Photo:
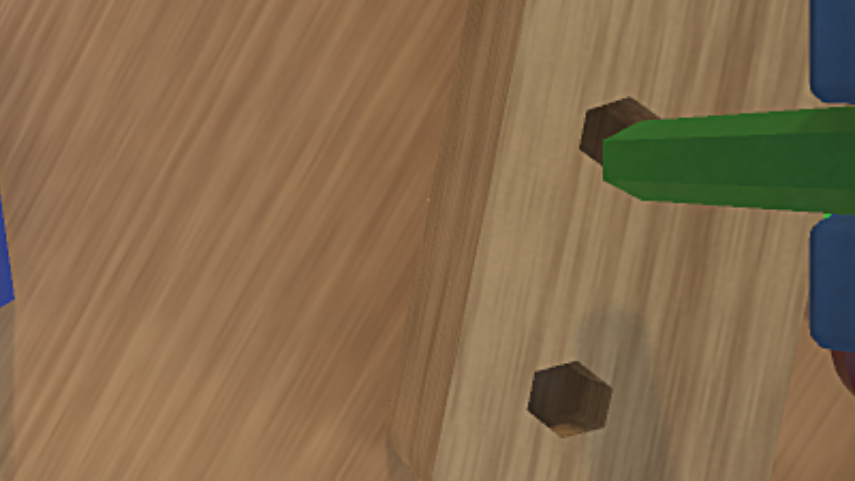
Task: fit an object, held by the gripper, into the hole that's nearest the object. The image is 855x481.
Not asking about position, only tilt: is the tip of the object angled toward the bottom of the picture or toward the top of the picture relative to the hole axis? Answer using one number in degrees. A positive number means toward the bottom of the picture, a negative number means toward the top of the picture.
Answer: -3

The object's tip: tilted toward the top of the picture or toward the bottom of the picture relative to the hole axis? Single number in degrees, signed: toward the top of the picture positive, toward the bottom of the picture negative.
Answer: 3

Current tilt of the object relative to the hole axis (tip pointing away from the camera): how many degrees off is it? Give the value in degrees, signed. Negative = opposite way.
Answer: -5

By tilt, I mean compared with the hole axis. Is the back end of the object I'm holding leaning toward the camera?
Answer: No.

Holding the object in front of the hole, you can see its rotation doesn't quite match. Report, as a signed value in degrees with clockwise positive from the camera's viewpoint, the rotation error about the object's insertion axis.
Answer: -11 degrees

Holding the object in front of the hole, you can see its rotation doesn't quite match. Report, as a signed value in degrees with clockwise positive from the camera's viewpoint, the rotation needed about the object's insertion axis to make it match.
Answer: +11 degrees

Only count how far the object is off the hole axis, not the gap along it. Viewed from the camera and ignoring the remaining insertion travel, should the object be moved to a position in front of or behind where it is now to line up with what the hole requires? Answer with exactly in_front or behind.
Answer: behind

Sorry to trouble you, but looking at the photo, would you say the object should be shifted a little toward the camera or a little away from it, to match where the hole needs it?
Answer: away

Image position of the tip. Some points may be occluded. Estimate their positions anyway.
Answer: (638, 160)

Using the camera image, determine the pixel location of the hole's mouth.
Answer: (622, 135)

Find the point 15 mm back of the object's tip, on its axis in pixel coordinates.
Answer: (734, 160)

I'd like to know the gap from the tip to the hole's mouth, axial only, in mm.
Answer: 11.4

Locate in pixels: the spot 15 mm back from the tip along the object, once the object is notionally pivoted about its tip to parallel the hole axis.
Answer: (714, 154)

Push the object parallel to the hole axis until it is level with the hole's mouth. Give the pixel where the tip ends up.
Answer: (593, 164)
